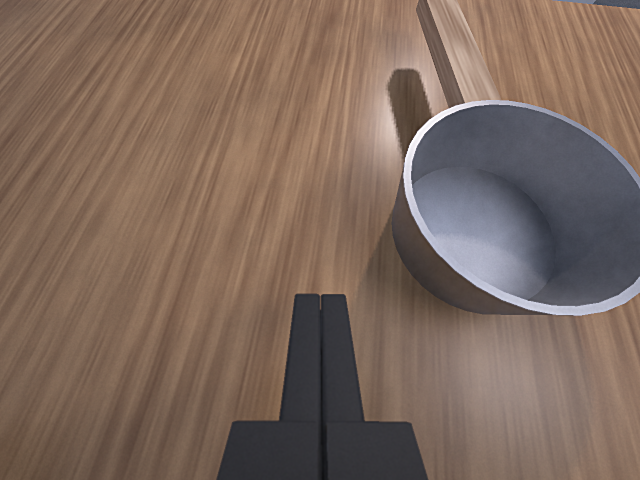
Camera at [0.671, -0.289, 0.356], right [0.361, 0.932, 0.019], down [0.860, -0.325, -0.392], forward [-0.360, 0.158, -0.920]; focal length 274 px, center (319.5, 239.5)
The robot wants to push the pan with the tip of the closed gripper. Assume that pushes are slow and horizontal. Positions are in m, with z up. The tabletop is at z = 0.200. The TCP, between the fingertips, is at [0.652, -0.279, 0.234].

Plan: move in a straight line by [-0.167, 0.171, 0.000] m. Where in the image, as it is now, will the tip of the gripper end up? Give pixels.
[450, 13]

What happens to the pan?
It slides, and turns clockwise by about 25° (seen from above).

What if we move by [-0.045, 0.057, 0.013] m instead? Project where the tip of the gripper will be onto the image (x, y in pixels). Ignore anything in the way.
[396, 170]

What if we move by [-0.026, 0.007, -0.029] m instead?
[314, 265]

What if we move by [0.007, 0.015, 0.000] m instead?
[358, 305]
